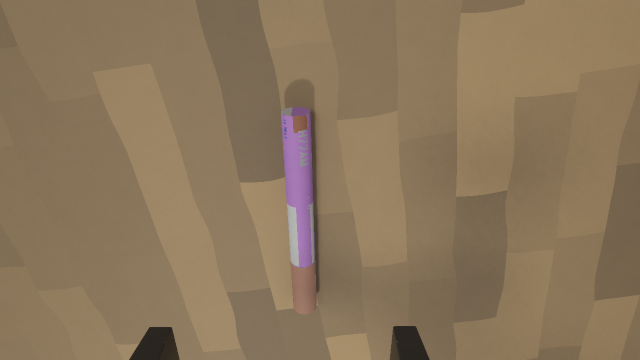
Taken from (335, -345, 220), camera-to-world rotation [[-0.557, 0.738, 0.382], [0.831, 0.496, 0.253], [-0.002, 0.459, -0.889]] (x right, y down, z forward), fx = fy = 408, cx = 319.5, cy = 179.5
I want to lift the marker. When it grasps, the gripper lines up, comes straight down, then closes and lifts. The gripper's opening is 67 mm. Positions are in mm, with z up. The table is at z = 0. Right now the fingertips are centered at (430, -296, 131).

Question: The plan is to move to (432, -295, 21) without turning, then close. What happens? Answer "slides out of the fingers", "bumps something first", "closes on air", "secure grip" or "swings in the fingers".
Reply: closes on air
